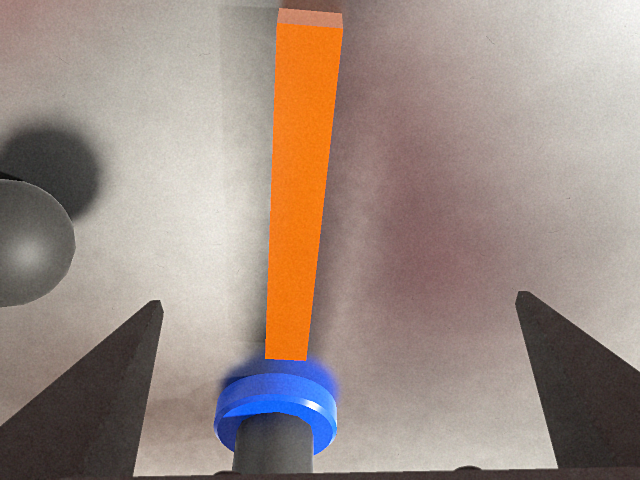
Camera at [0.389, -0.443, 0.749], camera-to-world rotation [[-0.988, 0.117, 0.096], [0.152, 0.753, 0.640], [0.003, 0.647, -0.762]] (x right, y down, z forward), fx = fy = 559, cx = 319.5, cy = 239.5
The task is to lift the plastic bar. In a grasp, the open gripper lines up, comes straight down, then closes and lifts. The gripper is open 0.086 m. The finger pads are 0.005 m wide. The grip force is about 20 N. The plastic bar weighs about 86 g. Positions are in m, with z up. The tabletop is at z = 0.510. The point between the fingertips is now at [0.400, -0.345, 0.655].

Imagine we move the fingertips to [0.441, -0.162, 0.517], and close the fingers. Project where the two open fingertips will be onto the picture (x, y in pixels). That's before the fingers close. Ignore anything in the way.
[239, 346] and [372, 343]

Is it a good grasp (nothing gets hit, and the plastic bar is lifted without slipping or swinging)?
Yes
